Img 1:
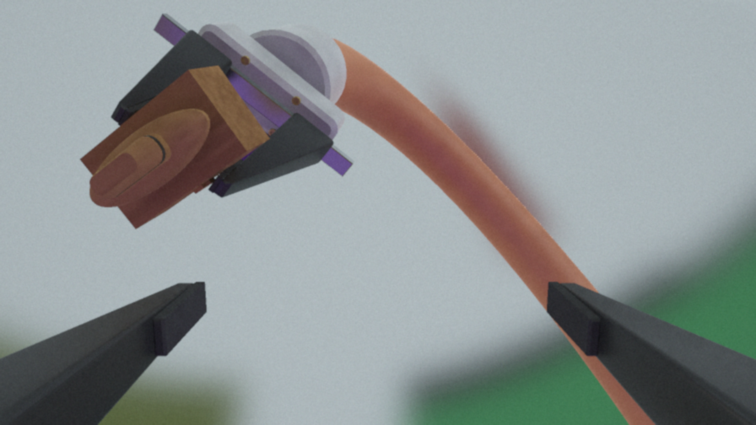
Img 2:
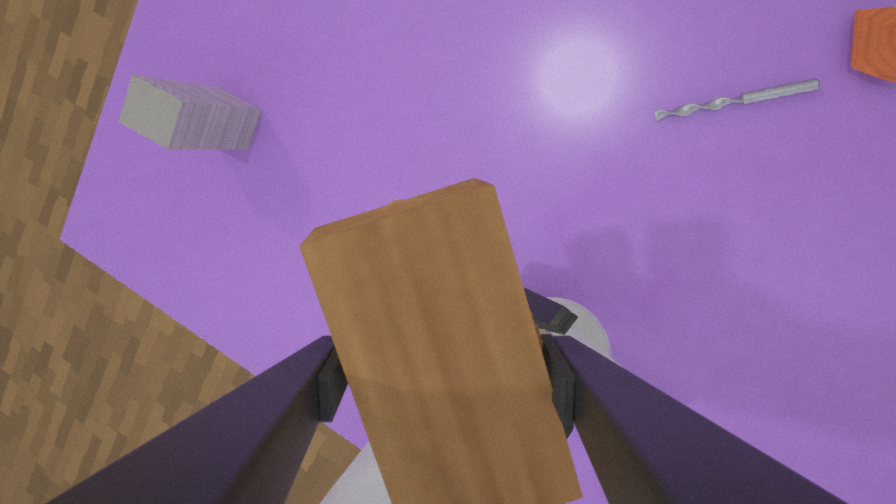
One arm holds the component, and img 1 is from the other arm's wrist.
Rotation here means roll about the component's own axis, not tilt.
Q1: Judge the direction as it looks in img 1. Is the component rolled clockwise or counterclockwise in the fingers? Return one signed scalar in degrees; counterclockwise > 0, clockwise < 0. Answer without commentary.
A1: -17
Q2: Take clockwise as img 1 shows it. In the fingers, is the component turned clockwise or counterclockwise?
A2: clockwise
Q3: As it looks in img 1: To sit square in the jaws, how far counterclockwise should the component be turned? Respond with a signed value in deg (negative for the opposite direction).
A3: 17
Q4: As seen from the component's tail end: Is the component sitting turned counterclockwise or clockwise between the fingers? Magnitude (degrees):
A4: 17° counterclockwise
